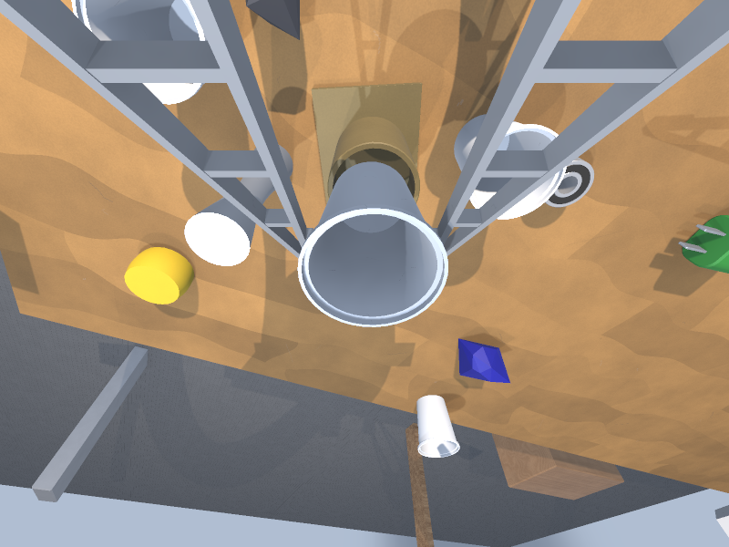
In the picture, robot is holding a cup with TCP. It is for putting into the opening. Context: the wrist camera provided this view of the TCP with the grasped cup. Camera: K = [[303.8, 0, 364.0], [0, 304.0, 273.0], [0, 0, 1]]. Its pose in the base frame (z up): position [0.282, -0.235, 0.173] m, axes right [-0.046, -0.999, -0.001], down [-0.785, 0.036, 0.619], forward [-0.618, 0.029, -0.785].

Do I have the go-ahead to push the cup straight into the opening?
Yes. It's lined up and straight, so guide it straight in.
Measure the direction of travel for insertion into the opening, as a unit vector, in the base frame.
[0.00, 0.00, -1.00]
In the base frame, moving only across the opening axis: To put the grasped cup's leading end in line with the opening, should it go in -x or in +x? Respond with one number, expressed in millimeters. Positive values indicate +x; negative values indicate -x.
-1.0
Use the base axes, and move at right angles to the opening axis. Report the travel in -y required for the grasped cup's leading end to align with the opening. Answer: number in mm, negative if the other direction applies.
1.5
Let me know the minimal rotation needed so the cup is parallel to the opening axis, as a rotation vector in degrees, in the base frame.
[0, 0, 0]
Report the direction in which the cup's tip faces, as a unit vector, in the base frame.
[0.00, 0.00, -1.00]
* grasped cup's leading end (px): [370, 200]
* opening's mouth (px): [373, 191]
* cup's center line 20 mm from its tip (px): [371, 225]
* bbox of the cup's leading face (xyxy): [332, 161, 408, 233]
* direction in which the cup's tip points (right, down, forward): [0.00, -0.62, 0.79]
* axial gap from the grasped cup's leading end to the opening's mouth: 11.3 mm
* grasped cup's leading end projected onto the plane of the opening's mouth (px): [370, 188]
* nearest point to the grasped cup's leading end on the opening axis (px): [374, 202]
